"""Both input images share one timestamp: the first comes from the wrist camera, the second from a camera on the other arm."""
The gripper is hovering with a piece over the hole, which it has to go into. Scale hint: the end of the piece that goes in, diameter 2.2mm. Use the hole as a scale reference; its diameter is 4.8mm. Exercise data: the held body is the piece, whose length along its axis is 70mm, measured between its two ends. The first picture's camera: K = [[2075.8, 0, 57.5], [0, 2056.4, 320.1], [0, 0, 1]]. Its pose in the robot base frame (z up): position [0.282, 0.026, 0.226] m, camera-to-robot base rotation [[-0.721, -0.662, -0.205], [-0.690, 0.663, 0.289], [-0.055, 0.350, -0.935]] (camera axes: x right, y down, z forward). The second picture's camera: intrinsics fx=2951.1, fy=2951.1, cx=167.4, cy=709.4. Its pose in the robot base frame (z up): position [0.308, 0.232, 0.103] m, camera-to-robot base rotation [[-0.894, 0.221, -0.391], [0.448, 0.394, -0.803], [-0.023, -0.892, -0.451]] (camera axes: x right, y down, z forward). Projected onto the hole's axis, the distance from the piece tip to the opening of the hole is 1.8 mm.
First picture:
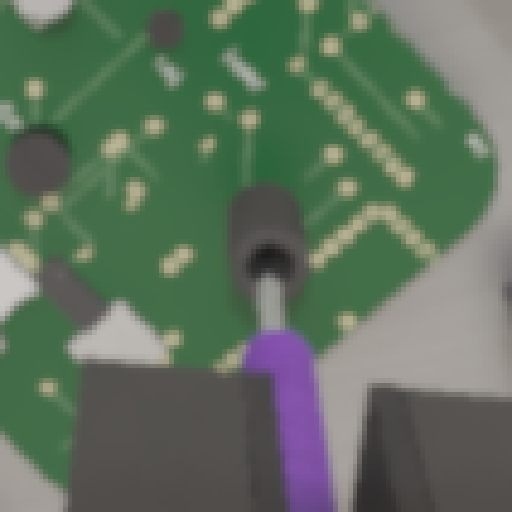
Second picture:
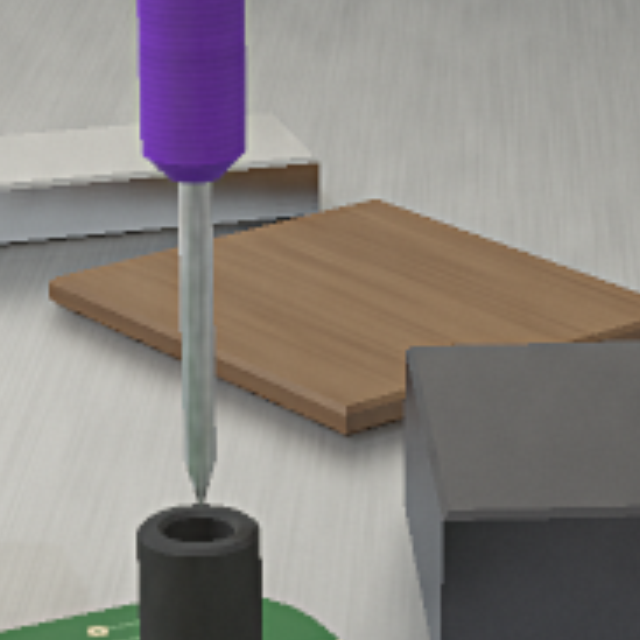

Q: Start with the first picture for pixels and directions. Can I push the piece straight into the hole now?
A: Yes. It's lined up and straight, so push it straight in.
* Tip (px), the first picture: (267, 276)
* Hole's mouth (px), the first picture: (270, 267)
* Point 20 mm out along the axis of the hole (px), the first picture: (278, 337)
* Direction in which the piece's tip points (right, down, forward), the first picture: [0.06, -0.35, 0.94]
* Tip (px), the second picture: (201, 504)
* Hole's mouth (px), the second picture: (198, 526)
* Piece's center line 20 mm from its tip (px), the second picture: (195, 214)
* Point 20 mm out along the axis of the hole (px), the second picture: (192, 238)
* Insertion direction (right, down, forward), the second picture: [0.02, 0.89, 0.45]
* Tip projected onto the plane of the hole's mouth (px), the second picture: (201, 528)
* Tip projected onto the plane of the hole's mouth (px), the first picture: (266, 270)

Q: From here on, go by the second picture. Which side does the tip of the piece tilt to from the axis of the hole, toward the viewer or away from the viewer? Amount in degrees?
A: 0 degrees
